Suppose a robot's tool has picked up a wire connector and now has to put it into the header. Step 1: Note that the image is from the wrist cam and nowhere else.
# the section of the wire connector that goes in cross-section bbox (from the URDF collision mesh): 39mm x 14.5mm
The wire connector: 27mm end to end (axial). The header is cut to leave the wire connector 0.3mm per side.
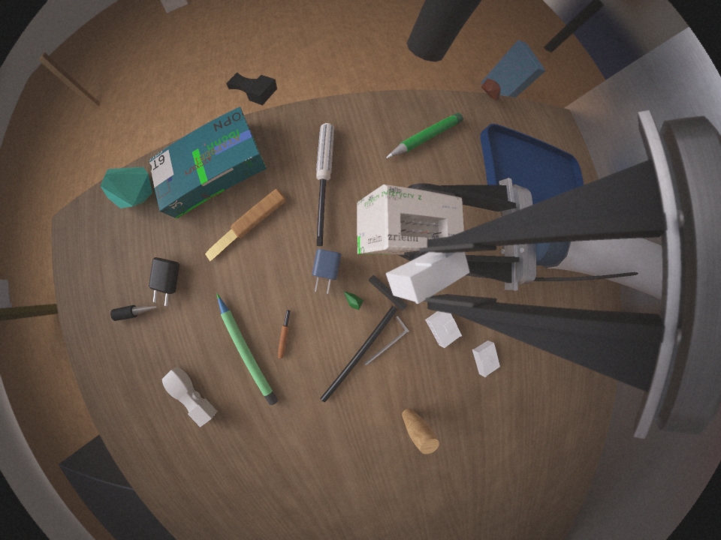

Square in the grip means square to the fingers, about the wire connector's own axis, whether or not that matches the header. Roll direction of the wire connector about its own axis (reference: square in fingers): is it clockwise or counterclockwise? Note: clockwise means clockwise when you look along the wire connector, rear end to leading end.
Counterclockwise

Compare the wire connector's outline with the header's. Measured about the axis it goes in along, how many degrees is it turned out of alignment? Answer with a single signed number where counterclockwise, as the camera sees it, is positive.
+22 degrees

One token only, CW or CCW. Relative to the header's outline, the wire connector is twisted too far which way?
CCW

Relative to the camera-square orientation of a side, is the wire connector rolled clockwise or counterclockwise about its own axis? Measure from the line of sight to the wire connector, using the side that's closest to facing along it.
Counterclockwise

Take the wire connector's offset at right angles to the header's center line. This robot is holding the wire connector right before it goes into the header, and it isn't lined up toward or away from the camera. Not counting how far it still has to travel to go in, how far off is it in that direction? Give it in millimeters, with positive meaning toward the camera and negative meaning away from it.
+17.4 mm

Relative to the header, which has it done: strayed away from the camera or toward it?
toward

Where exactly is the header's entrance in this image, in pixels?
(425, 226)

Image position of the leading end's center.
(414, 271)

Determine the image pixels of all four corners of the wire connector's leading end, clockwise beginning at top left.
(385, 273), (433, 249), (439, 269), (393, 295)

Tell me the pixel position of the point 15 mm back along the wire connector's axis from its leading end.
(429, 273)

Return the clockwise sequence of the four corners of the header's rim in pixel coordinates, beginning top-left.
(400, 213), (447, 218), (447, 239), (400, 236)

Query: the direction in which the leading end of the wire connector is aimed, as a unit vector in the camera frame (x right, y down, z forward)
[-0.38, -0.05, 0.92]

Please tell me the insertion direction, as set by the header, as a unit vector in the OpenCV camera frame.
[-0.35, 0.00, 0.94]

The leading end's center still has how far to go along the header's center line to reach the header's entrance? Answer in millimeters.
6.1 mm

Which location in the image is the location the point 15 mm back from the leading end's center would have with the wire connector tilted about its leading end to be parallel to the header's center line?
(428, 271)

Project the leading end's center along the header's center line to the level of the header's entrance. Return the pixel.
(409, 271)

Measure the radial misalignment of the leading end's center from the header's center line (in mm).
33.2
